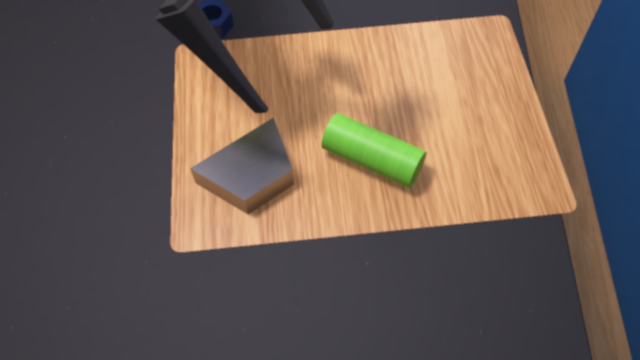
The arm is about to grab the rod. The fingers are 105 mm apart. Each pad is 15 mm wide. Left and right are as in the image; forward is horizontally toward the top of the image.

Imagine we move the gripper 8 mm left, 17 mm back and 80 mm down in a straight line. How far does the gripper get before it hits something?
About 63 mm
